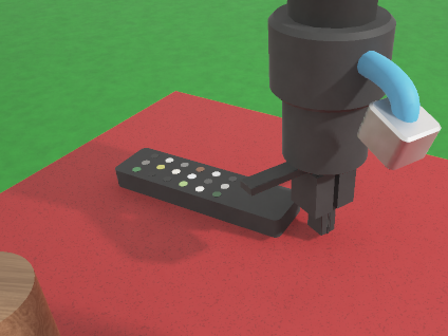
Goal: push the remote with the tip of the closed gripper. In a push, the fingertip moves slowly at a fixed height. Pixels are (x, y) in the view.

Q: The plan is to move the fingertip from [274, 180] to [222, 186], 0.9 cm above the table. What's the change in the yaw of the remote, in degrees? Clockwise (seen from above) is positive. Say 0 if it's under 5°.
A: 14
